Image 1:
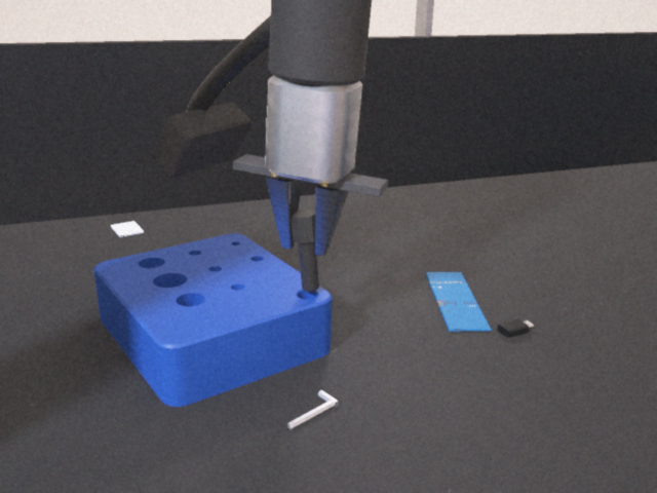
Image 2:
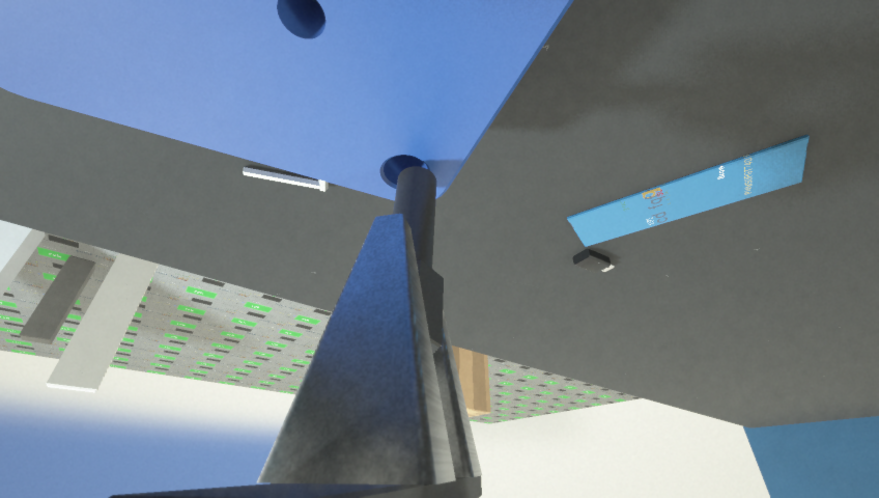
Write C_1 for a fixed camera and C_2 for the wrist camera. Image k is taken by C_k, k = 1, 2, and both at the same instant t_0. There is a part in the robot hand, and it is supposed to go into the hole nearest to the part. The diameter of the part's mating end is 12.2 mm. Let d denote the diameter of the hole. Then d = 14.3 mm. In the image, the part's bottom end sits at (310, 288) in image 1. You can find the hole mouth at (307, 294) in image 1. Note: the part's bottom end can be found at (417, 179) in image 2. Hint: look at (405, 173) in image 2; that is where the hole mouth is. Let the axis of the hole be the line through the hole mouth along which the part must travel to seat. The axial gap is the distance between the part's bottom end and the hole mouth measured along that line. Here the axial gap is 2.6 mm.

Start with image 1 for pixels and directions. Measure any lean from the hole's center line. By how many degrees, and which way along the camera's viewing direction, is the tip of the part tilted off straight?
2° toward the camera

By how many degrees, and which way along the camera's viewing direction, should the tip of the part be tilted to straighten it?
2° away from the camera

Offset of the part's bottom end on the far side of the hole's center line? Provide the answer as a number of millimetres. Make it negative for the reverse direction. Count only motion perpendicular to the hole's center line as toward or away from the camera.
3

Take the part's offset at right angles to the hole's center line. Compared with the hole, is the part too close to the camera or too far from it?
Too far

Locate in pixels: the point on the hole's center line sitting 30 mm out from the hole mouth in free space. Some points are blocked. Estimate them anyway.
(307, 254)

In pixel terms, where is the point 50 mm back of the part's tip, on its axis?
(304, 221)

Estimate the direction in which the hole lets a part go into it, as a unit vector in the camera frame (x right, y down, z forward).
[-0.02, 0.92, 0.39]

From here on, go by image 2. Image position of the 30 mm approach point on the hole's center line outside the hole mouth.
(399, 253)

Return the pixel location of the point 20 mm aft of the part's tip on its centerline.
(412, 227)

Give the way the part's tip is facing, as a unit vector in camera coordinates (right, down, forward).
[0.03, -0.78, 0.62]

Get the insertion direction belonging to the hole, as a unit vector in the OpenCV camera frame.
[0.01, -0.84, 0.55]

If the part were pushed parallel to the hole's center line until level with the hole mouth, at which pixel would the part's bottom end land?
(417, 173)

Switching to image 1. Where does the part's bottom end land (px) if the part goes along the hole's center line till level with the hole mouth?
(310, 292)
